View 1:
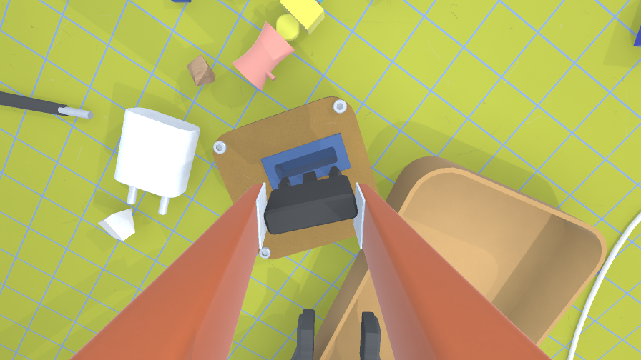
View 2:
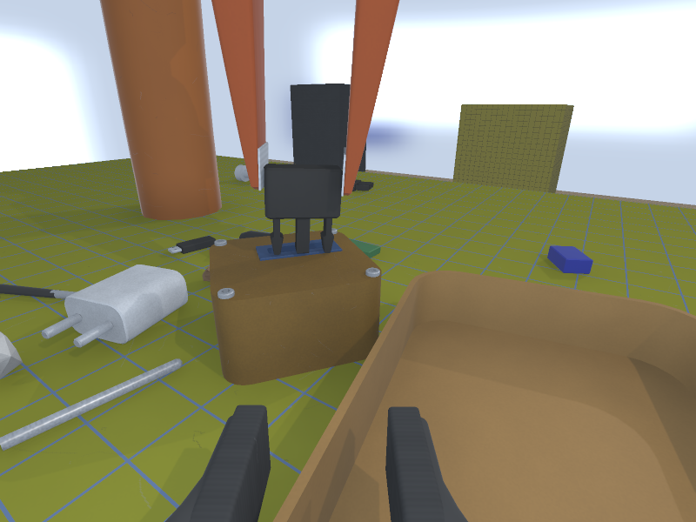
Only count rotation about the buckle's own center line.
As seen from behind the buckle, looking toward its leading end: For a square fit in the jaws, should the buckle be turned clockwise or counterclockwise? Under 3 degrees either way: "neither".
clockwise
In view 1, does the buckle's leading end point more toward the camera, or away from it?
away
